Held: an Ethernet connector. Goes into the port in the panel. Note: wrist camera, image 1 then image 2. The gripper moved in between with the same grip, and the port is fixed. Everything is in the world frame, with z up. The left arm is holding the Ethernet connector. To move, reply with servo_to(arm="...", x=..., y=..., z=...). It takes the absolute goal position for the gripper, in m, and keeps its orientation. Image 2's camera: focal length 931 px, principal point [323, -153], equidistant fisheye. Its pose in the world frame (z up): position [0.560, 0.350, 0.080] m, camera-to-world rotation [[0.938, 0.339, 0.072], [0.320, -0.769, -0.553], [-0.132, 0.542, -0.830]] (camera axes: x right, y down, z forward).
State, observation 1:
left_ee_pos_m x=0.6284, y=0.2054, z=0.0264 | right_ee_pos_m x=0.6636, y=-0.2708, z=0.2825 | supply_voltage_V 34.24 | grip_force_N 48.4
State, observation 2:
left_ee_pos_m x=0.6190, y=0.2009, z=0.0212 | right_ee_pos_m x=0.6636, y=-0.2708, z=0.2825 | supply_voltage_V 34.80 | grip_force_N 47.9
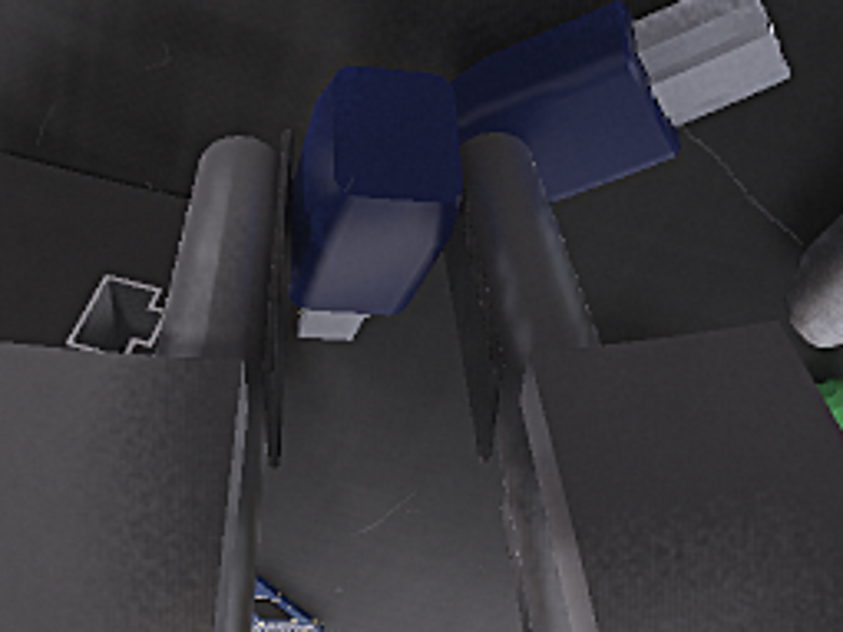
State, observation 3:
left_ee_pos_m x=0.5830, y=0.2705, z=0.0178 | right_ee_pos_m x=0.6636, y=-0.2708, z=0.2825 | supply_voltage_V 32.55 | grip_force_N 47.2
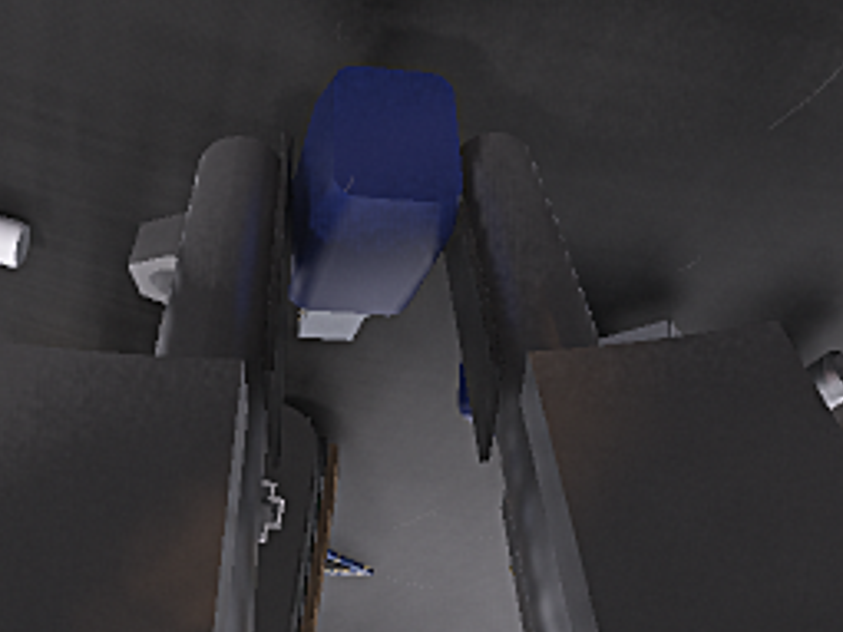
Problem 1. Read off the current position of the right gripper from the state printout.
x=0.6636, y=-0.2708, z=0.2825
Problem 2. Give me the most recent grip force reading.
47.2 N
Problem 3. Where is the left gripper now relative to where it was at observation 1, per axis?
x=-0.0454, y=0.0651, z=-0.0086
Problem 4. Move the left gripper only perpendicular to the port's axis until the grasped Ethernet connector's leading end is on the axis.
servo_to(arm="left", x=0.5698, y=0.2659, z=0.0249)
